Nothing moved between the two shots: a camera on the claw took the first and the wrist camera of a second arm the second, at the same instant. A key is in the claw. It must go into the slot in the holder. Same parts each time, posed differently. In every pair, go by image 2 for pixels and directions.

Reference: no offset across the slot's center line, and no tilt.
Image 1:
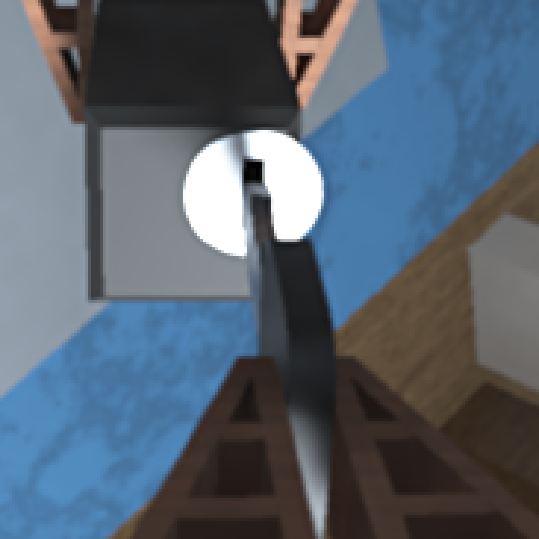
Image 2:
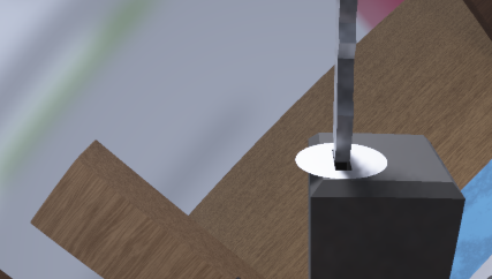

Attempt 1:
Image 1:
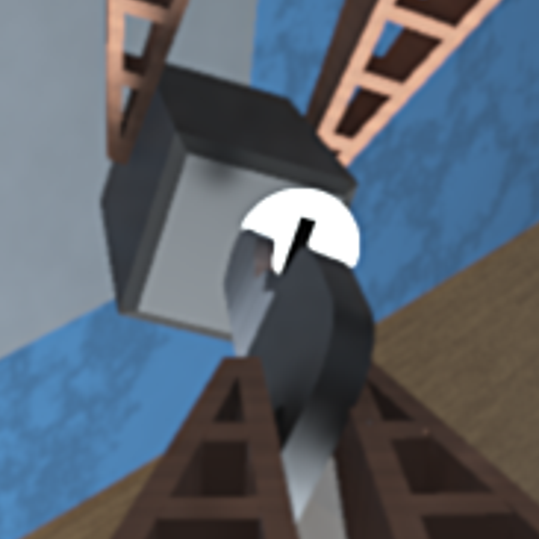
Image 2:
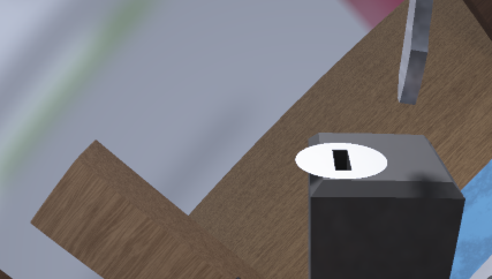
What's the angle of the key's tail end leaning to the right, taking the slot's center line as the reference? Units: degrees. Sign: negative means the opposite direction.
+5
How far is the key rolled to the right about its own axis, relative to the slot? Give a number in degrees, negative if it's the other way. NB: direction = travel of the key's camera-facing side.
-5
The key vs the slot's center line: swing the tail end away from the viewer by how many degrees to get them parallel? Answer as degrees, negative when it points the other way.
-1
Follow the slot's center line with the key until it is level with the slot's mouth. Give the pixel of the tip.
(400, 165)

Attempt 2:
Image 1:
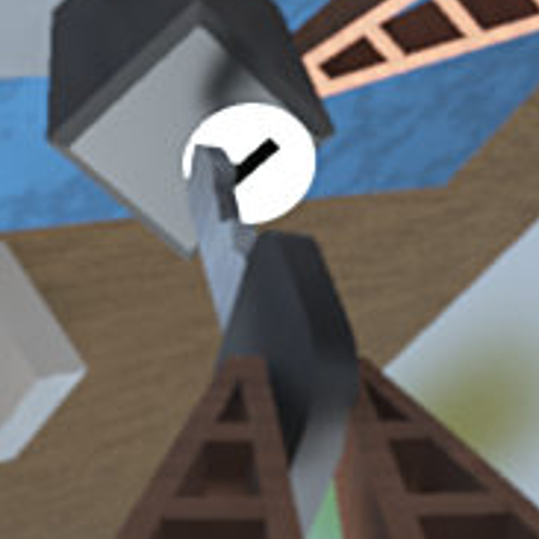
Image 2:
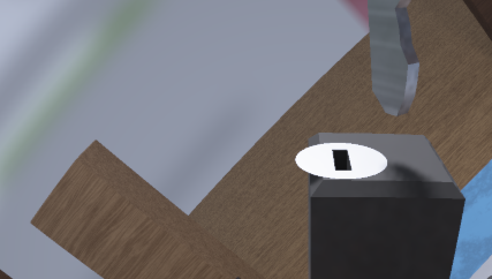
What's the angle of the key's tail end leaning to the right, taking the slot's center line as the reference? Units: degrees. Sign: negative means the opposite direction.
-5
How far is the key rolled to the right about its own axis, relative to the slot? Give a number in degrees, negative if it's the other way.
+34
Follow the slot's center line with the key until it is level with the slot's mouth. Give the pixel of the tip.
(392, 159)

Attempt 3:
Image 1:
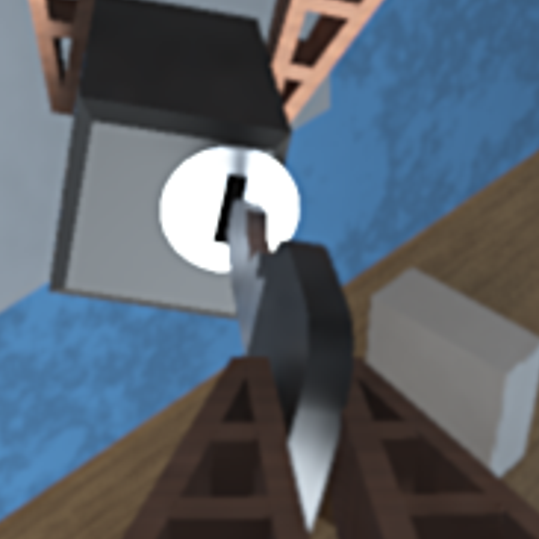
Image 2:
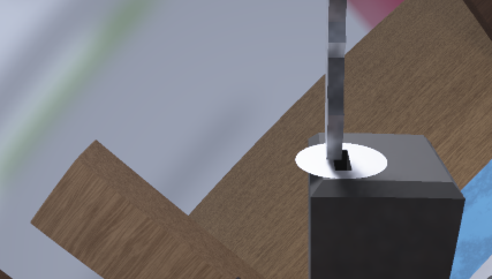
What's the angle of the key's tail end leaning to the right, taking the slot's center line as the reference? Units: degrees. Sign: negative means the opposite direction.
0
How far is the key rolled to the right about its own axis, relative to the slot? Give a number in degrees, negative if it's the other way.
0
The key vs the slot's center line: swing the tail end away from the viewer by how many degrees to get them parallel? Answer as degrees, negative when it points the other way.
+3
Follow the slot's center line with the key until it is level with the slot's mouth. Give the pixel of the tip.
(333, 159)

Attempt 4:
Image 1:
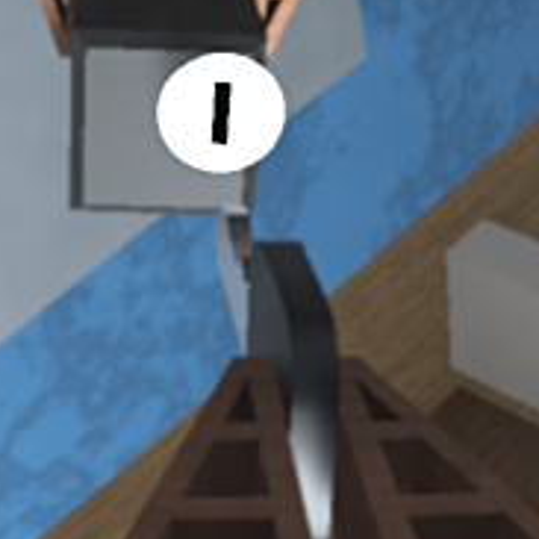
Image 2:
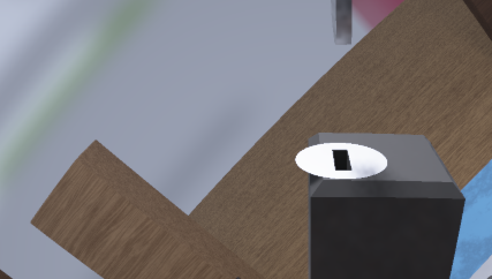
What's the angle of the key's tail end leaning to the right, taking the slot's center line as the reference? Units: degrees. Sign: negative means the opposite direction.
-3
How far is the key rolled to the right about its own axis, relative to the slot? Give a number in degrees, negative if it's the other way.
+2
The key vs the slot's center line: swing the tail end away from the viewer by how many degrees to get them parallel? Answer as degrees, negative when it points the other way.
+4
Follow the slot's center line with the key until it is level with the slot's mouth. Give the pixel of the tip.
(339, 147)
